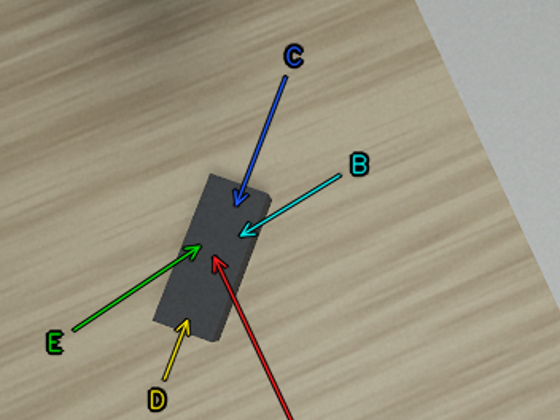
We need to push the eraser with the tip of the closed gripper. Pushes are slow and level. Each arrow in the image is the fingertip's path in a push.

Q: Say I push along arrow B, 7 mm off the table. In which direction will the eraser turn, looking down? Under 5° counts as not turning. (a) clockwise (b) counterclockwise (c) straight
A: b
